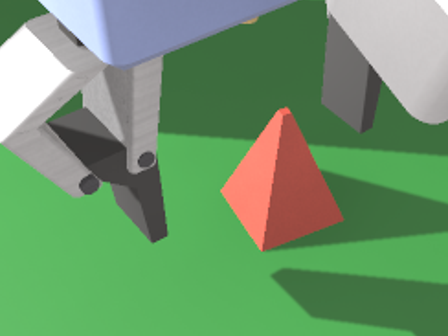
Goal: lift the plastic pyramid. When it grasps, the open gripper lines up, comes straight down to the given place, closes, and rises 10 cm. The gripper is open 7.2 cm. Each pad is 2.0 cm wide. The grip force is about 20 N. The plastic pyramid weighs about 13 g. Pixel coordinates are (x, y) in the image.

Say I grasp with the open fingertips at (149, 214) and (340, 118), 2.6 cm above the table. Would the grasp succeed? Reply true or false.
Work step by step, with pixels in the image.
Way in: clear.
The fingers overlap it by 1.4 cm from their tips.
Width at the pads: 1.3 cm
Once gripped, the pads press on it about 20° from head-on.
Weight: about 13 g
Center of mass: (282, 181), 0.0 cm horizontally from the middle of where it's gripped
The pads can hold that.
Answer: true
